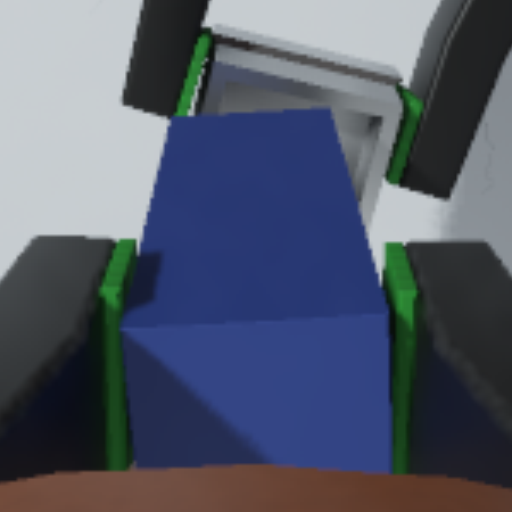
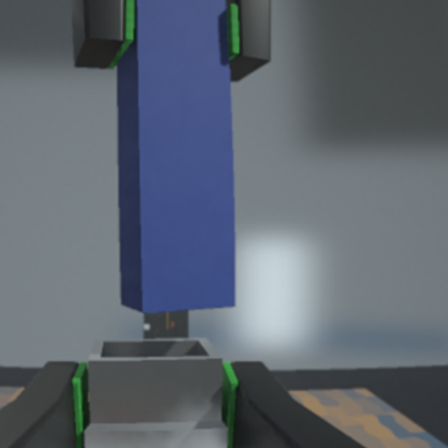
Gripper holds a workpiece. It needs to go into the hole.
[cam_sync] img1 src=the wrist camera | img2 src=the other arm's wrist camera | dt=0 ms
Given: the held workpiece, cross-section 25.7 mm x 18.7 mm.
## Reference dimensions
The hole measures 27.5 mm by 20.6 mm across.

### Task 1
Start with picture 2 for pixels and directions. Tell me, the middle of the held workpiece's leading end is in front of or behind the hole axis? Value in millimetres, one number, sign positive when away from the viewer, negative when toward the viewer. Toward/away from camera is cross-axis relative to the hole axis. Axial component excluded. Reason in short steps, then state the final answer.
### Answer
Picture 2: tip at (176, 306), hole at (153, 348)
Picture 1: tip at (253, 167), hole at (291, 156)
Let g be the gap along the axis, d the offset away from picture 2's camera, and s the offset to the right in picture 2
s ≈ 6.3 mm
In picture 2 it looks 11.3 mm out along the axis: 0.98 g + 0.21 d - 0.01 s = 11.3
In picture 1 it looks 1.3 mm out along the axis: 0.26 g + 0.89 d - 0.39 s = 1.3
Solving: g = 11.4 mm, d = 0.9 mm
So: 0.9
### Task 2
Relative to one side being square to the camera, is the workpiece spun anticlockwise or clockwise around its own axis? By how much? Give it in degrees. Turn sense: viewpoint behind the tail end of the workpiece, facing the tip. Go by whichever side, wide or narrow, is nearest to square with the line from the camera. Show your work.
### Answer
Across its tip, its midline runs from (130, 309) to (219, 303)
Square to the camera, that would run from (128, 306) to (224, 305)
So it's rolled about 23° anticlockwise
So: Anticlockwise, 23°
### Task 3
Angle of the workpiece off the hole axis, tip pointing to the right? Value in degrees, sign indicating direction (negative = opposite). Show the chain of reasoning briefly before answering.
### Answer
Tip at (176, 306)
50 mm back along its center line: (173, 120)
If it were straight, that would be at (175, 120)
The difference has a component of 2.7 px to the left
At about 3.73 px/mm, that's 2.7 / 3.73 = 0.7 mm
Its tail end leans asin(0.7 / 50) = 1° that way, so its tip points to the right
So: 1
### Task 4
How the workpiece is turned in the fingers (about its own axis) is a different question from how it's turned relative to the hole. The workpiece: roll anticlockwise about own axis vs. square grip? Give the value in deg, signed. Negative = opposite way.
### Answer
4
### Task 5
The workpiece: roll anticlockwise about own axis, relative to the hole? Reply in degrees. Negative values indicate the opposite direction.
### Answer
17
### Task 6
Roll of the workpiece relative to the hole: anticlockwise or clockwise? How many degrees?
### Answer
Anticlockwise, 17°
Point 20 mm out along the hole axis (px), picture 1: (294, 189)
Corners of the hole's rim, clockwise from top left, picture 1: (226, 79), (384, 117), (353, 229), (198, 193)
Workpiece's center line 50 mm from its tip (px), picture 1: (256, 278)
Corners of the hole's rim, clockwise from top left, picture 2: (103, 341), (198, 340), (210, 356), (100, 357)
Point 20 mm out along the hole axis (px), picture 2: (152, 274)
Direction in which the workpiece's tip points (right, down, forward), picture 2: [0.02, 0.99, 0.11]
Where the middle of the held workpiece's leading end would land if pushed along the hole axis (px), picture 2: (176, 347)
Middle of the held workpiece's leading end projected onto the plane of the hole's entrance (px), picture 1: (254, 150)
